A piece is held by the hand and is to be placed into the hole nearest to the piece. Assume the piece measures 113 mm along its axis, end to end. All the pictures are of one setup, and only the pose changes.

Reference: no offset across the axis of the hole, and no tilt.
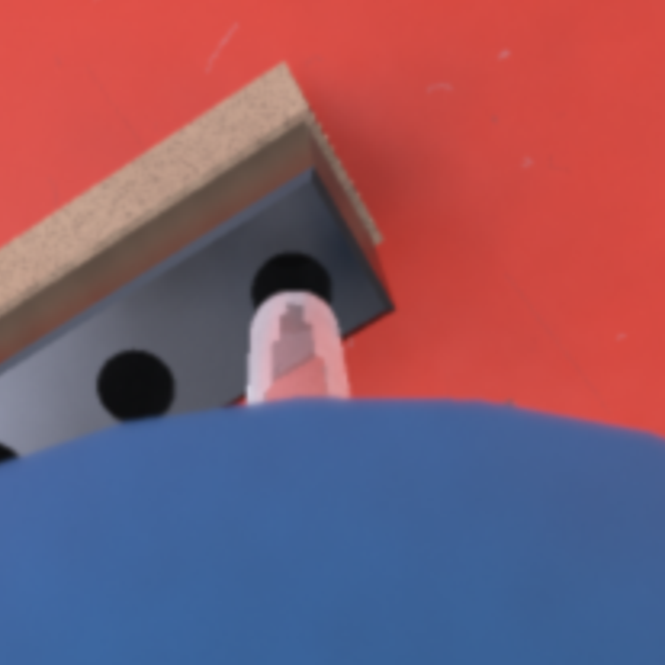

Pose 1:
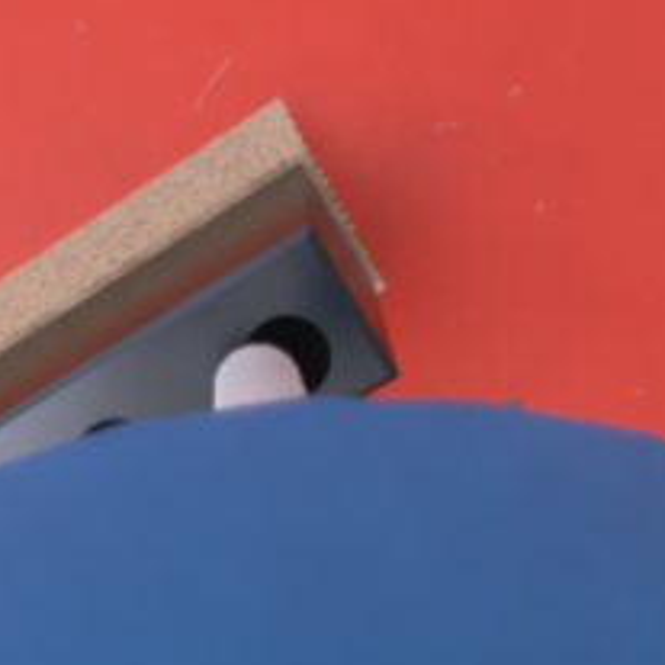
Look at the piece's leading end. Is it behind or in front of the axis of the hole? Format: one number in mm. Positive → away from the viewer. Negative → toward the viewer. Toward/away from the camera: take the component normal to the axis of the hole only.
3.4
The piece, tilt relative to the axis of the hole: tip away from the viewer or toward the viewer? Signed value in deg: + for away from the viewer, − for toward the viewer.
5
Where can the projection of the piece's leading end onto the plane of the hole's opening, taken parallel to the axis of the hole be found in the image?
(257, 378)
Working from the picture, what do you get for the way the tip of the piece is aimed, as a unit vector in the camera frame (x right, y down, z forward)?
[-0.06, -0.36, 0.93]
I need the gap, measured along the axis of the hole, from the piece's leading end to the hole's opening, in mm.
4.2 mm

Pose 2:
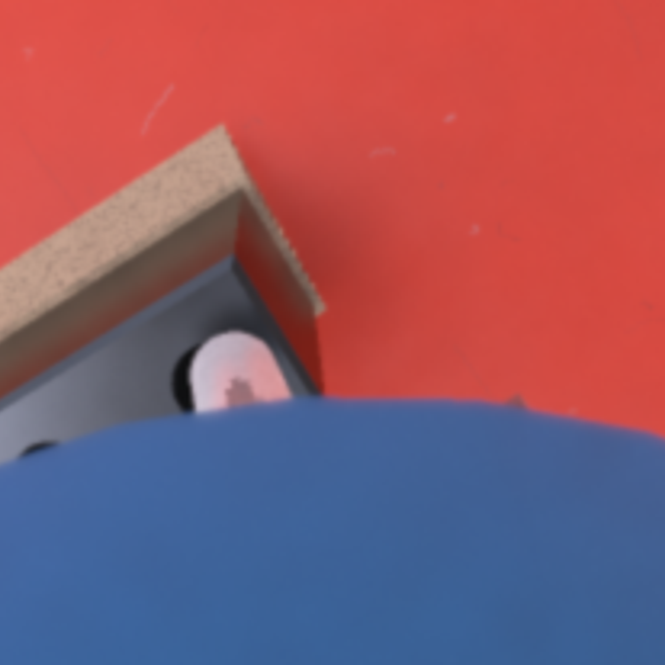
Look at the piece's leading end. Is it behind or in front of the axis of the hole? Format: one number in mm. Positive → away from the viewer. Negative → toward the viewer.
-4.9
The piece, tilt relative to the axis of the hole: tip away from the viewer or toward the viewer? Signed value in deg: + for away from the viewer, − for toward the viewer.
4
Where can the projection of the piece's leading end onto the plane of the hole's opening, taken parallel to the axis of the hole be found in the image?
(235, 358)
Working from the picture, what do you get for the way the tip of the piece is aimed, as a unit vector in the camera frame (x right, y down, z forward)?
[-0.10, -0.39, 0.92]
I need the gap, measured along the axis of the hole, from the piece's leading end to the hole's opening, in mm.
8.6 mm
